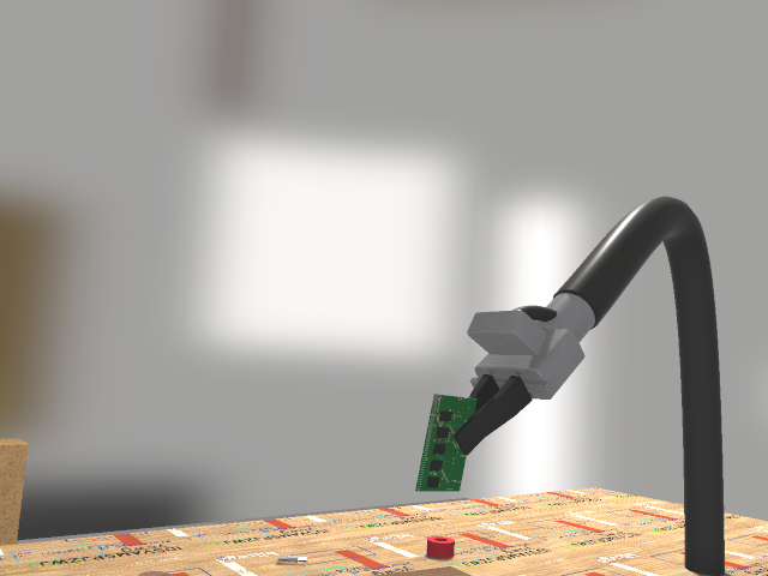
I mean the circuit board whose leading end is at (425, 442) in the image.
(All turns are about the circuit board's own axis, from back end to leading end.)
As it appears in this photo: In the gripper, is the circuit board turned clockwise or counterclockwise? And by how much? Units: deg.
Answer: Clockwise, 9 degrees
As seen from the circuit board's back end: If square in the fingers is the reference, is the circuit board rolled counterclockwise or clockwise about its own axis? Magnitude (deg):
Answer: Counterclockwise, 9 degrees
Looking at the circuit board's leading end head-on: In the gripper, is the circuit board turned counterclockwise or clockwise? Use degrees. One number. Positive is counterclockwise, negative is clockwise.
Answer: -9
